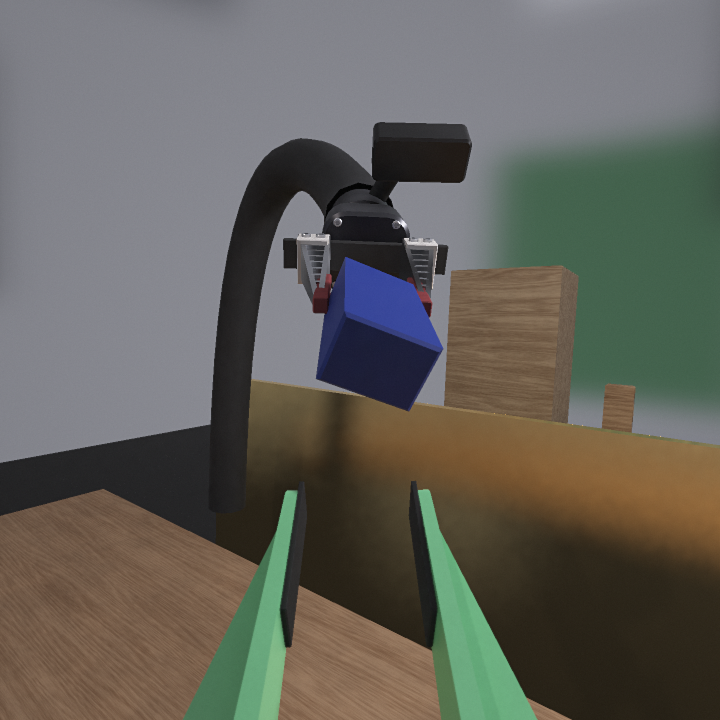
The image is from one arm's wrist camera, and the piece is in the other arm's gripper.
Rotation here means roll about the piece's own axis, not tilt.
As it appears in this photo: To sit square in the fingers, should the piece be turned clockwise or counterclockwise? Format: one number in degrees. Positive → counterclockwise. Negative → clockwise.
20

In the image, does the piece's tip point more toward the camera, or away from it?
Toward
